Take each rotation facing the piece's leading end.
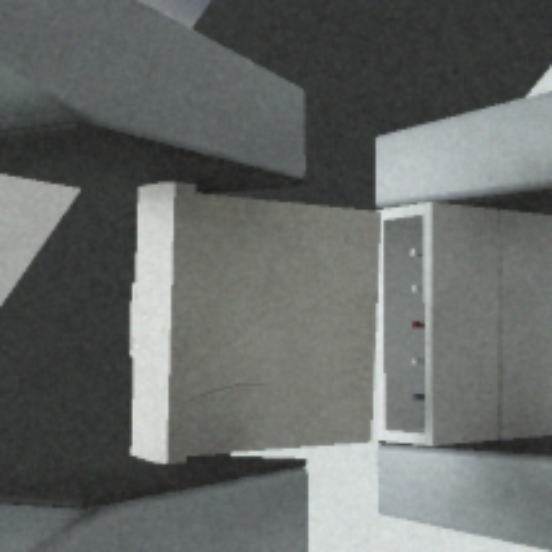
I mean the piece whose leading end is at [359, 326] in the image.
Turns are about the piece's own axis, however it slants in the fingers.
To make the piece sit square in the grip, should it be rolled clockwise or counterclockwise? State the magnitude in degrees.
clockwise, 5°
